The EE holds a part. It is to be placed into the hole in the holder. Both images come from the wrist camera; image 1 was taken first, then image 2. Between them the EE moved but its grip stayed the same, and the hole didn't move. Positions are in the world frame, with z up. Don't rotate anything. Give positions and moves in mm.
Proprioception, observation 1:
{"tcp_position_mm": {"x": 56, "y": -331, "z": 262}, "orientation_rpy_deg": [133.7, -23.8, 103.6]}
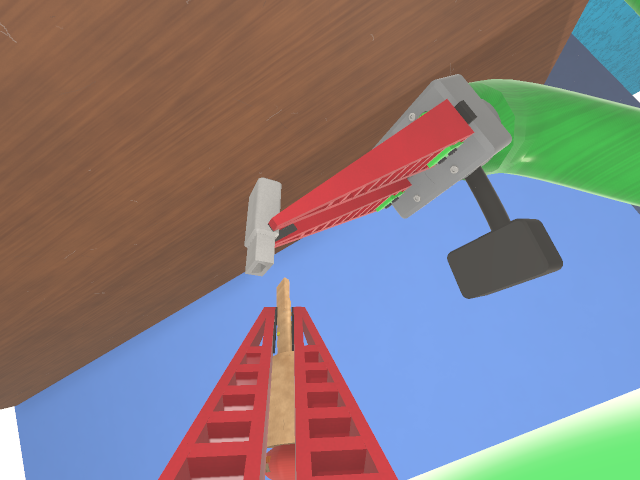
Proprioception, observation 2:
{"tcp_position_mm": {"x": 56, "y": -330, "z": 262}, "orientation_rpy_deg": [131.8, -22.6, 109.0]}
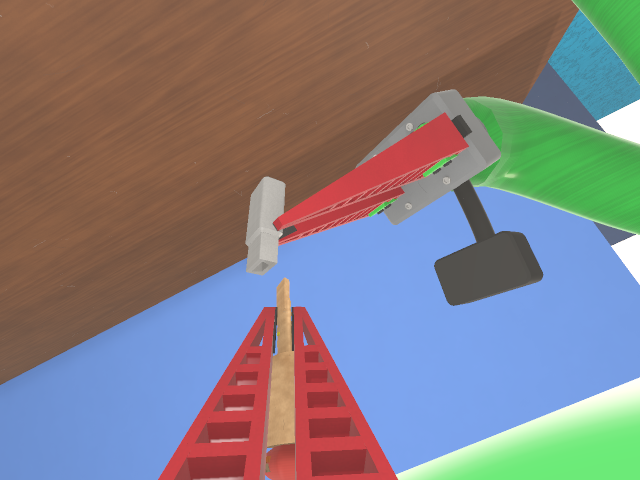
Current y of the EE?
-330 mm
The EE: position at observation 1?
{"x": 56, "y": -331, "z": 262}
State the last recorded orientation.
[131.8, -22.6, 109.0]
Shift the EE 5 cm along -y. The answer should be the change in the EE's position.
{"x": 0, "y": -50, "z": 0}
